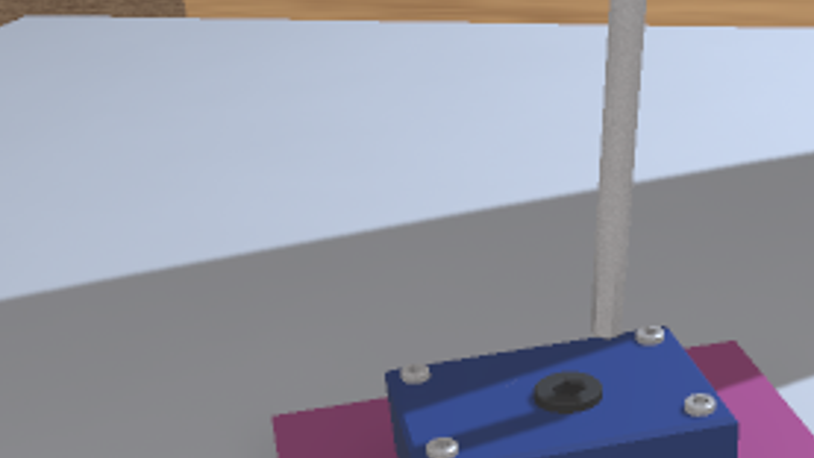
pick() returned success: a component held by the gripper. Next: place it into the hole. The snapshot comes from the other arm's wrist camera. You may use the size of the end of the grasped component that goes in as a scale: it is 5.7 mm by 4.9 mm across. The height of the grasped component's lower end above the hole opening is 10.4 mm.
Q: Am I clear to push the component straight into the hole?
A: Not yet. Tilt the component's upper end 5 degrees left and 5 degrees toward the camera, pivoting on its lower end. Twist it 2 degrees clockwise, as seen from its upper end. Move the component 7.1 mm left and 0.7 mm away from the camera. Then guide it straight in.
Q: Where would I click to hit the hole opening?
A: (567, 386)
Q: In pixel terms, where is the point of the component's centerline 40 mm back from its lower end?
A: (621, 94)
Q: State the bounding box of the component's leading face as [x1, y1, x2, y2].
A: [590, 328, 620, 339]
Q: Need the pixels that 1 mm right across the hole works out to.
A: 5.4
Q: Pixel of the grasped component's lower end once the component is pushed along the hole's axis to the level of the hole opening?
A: (606, 386)
